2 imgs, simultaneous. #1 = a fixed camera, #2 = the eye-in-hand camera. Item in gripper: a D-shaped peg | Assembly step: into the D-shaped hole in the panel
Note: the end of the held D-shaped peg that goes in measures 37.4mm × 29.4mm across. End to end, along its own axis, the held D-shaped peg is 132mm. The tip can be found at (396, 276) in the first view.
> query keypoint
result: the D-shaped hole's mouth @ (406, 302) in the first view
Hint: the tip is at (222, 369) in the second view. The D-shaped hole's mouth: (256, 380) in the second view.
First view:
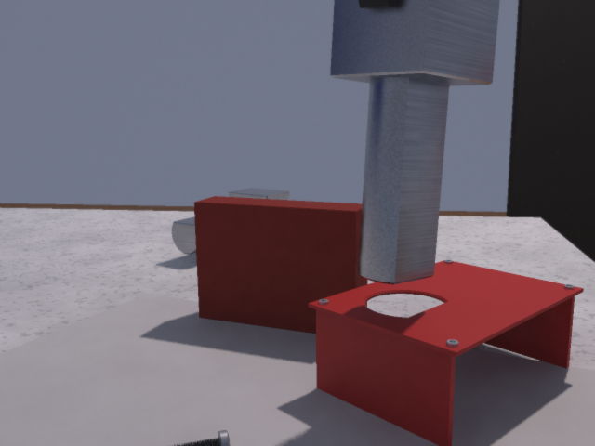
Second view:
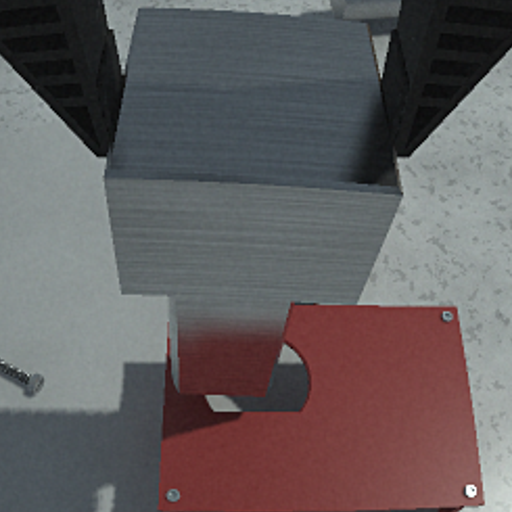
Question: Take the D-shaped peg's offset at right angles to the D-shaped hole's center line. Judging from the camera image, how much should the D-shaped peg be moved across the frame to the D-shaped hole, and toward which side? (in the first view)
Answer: 5.1 mm toward the right
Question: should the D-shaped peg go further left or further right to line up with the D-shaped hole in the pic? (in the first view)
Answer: further right
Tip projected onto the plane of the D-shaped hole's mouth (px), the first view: (396, 309)
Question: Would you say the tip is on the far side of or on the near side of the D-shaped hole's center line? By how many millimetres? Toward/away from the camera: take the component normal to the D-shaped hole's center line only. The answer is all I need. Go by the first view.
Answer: Near side, 11.8 mm
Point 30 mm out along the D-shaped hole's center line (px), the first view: (408, 244)
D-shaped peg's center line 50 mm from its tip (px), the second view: (230, 298)
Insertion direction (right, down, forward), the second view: [0.01, 0.46, 0.89]
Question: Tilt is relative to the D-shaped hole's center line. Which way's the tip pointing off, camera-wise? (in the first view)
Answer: Toward the camera.
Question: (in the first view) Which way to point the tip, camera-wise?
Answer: Away from the camera.
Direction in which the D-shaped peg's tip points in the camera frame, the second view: [-0.07, 0.46, 0.89]
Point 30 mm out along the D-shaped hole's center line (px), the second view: (257, 345)
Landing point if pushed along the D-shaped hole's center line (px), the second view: (224, 387)
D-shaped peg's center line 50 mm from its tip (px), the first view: (404, 172)
